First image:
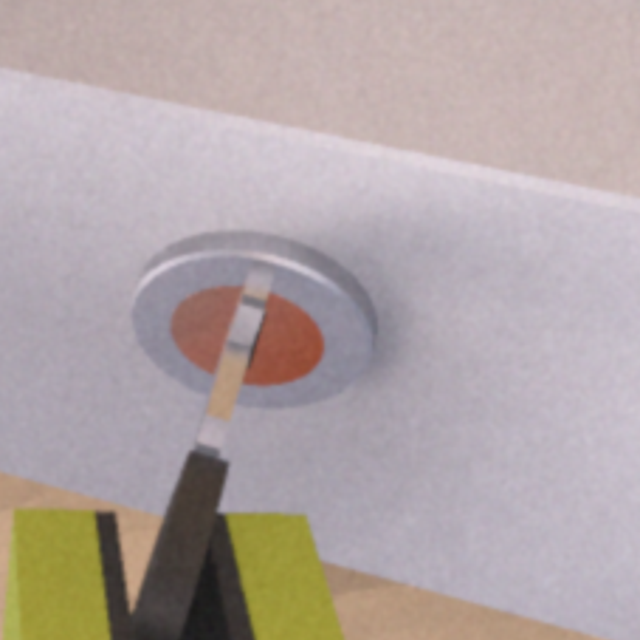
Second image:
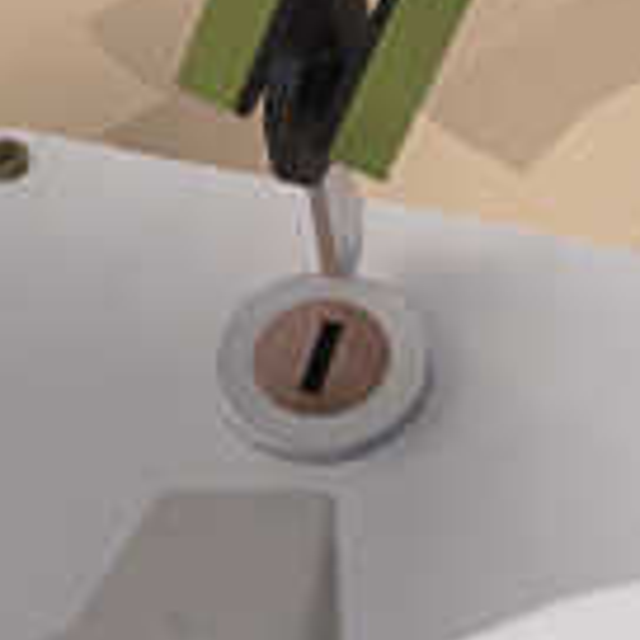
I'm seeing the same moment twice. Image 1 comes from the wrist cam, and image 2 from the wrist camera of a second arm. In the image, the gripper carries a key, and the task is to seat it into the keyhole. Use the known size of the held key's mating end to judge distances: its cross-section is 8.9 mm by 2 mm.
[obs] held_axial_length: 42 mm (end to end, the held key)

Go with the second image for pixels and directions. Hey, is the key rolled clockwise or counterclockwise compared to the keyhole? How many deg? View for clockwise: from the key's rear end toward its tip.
4° clockwise
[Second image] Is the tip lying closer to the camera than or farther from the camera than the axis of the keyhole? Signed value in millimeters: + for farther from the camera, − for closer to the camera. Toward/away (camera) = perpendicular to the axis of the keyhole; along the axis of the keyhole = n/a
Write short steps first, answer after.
The second image: tip at (348, 262), keyhole at (321, 357)
The first image: tip at (260, 272), keyhole at (245, 338)
Let g be the gap along the axis, d the offset away from the second image's camera, and s the offset to the right in the second image
s ≈ 4.6 mm
In the second image it looks 9.7 mm out along the axis: 0.53 g + 0.84 d - 0.01 s = 9.7
In the first image it looks -5.8 mm out along the axis: 0.79 g - 0.55 d - 0.26 s = -5.8
Solving: g = 1.6 mm, d = 10.6 mm
=> 10.6
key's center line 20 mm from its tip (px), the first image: (203, 458)
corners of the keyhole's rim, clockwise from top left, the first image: (241, 304), (267, 311), (249, 369), (225, 363)
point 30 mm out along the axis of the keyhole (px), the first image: (165, 606)
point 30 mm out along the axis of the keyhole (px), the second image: (291, 194)
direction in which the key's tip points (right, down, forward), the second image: [0.02, 0.56, 0.83]
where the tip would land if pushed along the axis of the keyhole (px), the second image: (350, 270)
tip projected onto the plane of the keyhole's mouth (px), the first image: (264, 258)
